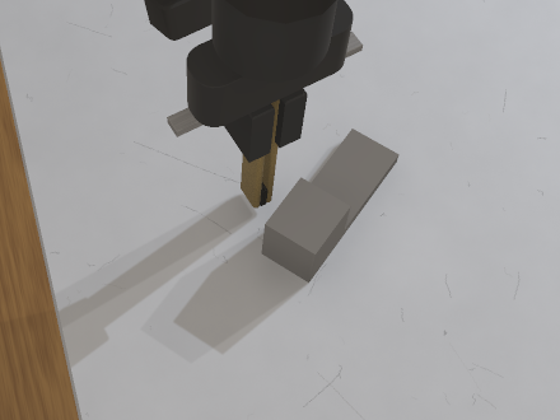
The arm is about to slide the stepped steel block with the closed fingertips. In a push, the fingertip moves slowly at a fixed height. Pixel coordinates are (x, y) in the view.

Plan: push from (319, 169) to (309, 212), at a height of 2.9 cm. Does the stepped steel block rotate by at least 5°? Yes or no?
Yes
